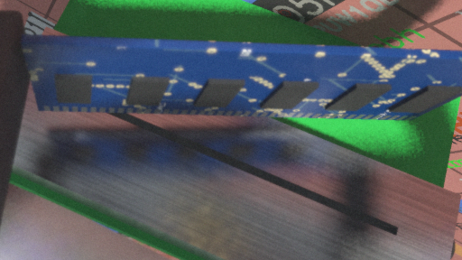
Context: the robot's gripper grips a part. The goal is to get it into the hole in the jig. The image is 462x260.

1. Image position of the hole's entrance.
(214,154)
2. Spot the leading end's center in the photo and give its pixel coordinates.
(228,112)
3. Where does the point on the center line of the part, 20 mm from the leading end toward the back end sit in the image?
(253,84)
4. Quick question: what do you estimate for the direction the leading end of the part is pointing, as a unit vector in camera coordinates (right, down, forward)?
[-0.08, 0.37, 0.92]
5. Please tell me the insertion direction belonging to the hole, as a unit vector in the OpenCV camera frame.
[-0.04, 0.41, 0.91]
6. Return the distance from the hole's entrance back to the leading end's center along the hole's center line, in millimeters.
6
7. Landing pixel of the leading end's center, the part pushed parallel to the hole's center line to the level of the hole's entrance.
(223,120)
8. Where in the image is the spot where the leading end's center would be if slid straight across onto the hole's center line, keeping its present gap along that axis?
(219,147)
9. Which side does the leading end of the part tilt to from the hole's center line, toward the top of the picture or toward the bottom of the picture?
Up
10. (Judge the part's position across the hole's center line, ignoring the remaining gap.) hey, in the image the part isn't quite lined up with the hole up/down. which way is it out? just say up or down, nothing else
up
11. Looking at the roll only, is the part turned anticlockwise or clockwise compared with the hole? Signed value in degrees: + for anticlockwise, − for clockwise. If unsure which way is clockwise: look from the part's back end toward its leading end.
23
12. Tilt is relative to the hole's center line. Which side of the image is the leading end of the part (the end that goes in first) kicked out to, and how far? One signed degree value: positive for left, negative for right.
3°
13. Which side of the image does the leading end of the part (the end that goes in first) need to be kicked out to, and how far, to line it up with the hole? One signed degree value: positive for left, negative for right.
-3°
